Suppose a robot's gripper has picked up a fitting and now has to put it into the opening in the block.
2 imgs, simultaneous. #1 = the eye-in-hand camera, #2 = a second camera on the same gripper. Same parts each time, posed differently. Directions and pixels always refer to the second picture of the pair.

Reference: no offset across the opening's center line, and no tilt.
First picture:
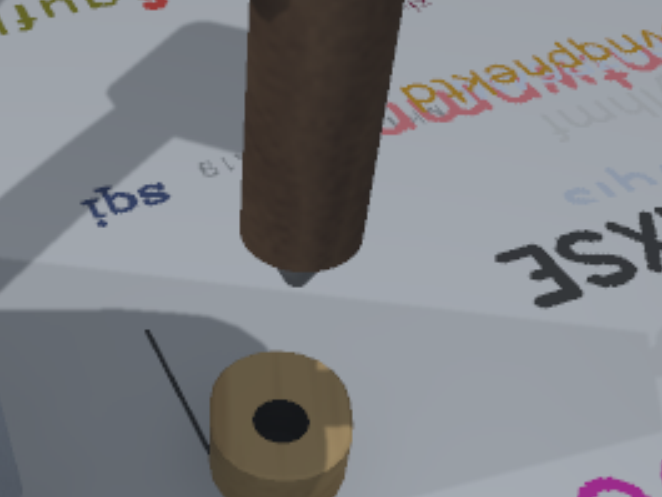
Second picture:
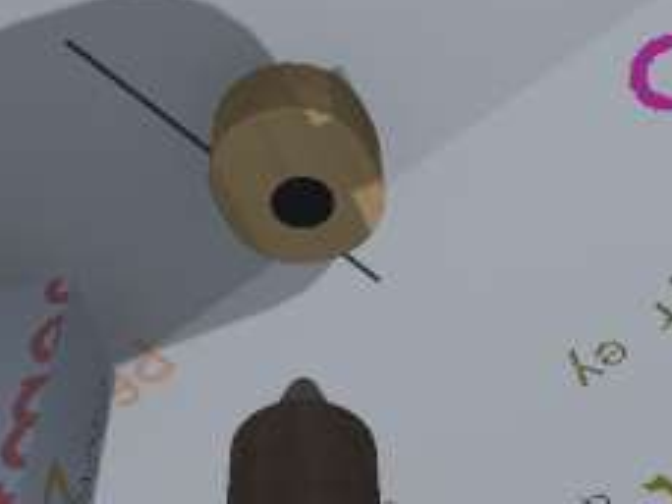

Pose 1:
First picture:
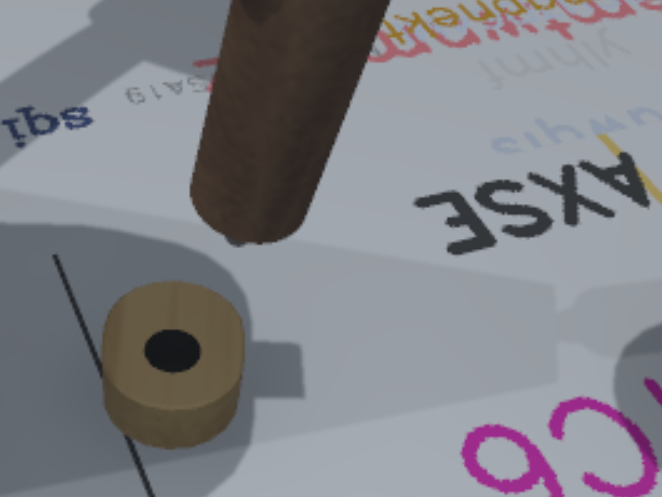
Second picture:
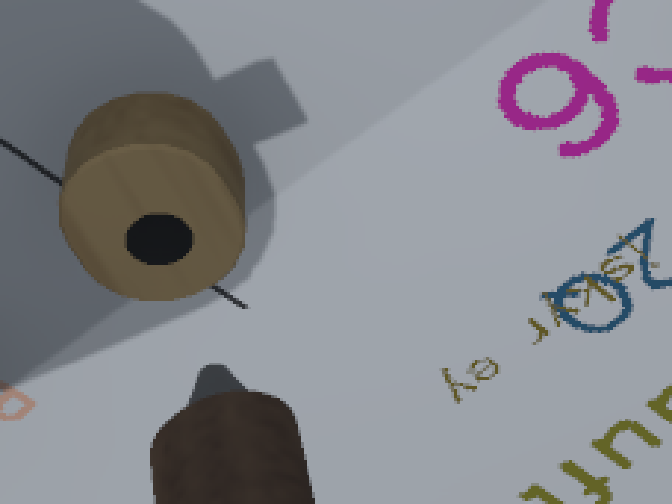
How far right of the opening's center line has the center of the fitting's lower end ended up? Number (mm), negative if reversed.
6.0
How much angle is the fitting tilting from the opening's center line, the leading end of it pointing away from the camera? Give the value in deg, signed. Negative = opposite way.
-3
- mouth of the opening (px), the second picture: [159, 239]
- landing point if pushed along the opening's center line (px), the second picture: [212, 215]
